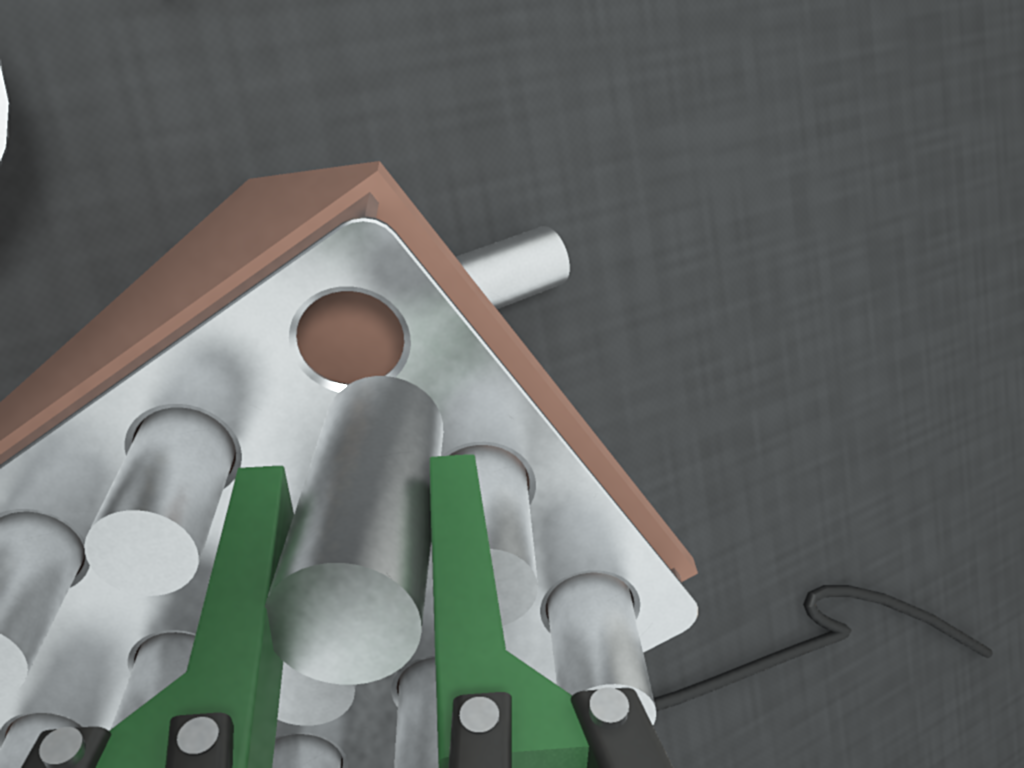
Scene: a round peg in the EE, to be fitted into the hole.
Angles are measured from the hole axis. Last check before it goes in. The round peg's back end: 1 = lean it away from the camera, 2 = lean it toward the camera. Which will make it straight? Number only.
1

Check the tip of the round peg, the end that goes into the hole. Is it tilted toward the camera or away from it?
Away from it

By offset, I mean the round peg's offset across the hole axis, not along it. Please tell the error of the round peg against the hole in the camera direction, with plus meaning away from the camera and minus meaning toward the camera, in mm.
-2.3 mm

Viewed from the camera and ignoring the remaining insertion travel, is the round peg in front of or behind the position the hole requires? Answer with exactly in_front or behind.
in_front

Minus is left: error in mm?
8.8 mm

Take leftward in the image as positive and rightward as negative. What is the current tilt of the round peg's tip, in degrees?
-3.1°
